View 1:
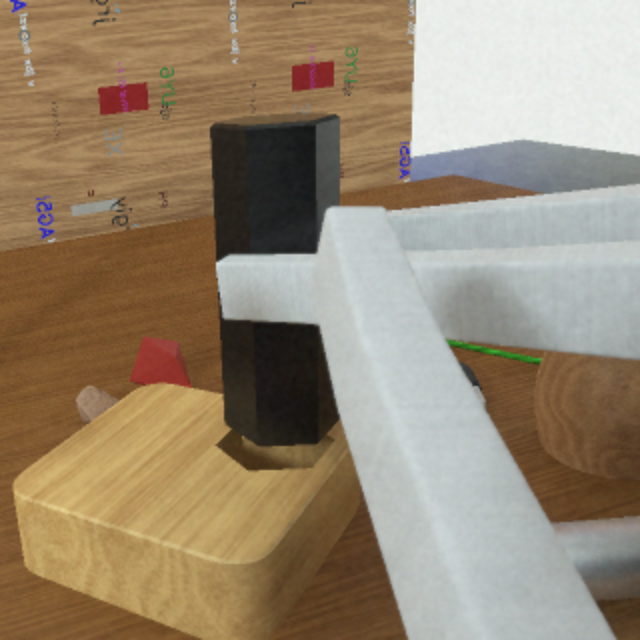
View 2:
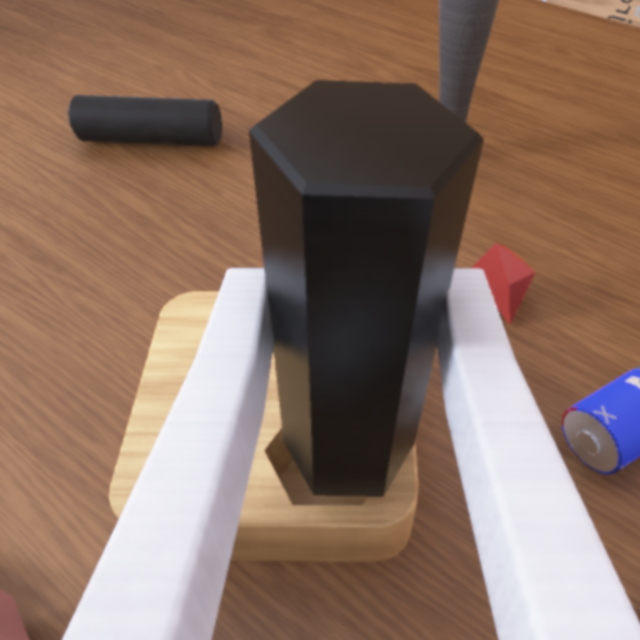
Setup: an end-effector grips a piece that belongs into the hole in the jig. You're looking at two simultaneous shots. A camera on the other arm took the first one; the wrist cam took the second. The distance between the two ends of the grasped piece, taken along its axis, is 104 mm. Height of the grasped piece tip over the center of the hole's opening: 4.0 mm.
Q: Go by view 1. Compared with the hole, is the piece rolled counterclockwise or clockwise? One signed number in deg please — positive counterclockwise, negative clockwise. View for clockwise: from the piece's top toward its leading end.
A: 0
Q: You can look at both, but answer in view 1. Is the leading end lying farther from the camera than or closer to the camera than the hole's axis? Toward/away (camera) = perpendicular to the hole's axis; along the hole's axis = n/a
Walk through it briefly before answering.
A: View 1: leading end at (282, 424), hole at (274, 442)
View 2: leading end at (348, 445), hole at (329, 450)
Let g be the gap along the axis, d the offset away from view 1's camera, and s the offset to the right in view 1
s ≈ 2.7 mm
In view 1 it looks 6.1 mm out along the axis: 0.87 g + 0.49 d = 6.1
In view 2 it looks 6.0 mm across the axis (right is positive): 0.94 d + 0.33 s = 6.0
Solving: g = 4.0 mm, d = 5.4 mm
Final answer: farther
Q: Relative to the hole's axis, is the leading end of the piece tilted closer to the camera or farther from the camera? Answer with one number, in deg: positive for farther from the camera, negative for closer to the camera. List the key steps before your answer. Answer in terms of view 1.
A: If it were straight, the piece would be seen about 62° from end-on
It's seen about 64° from end-on
Its top leans 64 - 62 = 2° farther from the camera, so its leading end points closer to the camera
Final answer: -2
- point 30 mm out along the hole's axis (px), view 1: (272, 362)
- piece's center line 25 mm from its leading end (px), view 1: (280, 357)
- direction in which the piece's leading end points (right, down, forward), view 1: [0.08, 0.95, 0.31]
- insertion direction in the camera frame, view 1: [0.08, 0.93, 0.35]
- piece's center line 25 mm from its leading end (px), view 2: (351, 398)
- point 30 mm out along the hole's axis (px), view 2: (325, 396)
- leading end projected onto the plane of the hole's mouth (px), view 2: (349, 451)
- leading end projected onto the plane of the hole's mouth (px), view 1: (282, 434)
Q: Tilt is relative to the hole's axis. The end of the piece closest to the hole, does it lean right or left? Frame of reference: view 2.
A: It leans left.
